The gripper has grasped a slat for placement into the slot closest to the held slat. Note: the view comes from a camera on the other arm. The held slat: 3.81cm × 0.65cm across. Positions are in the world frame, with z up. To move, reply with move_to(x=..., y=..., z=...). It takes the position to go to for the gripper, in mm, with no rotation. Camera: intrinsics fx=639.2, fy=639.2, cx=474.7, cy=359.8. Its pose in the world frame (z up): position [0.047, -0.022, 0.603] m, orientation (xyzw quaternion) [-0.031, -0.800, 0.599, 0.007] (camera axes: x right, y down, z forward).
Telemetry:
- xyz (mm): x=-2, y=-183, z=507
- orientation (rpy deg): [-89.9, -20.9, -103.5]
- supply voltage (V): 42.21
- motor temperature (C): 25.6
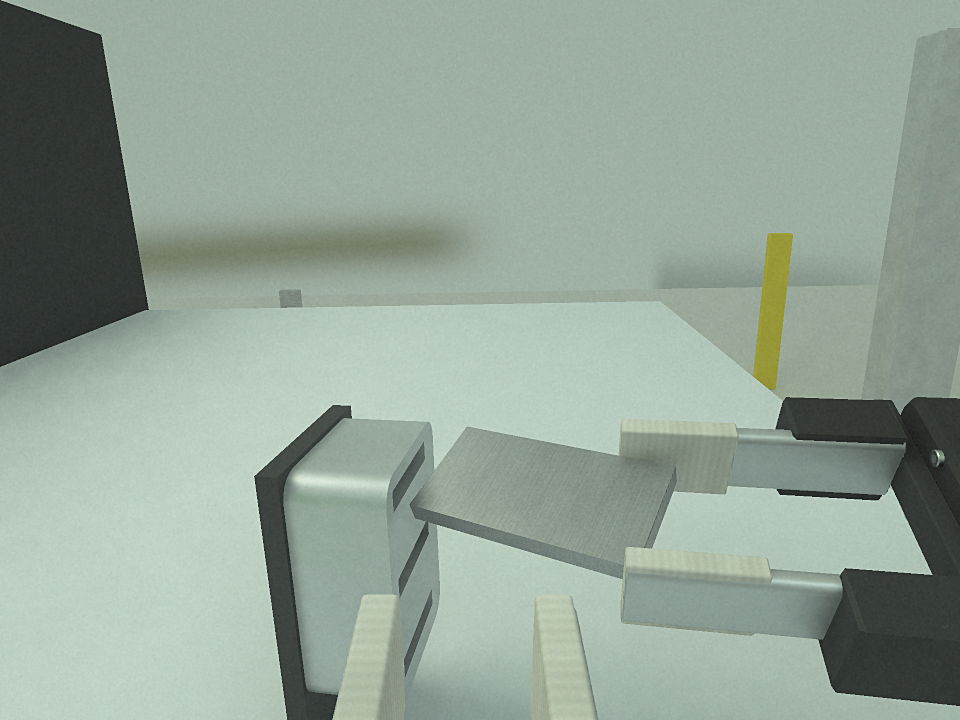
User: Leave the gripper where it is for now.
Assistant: move_to(x=-2, y=-183, z=507)
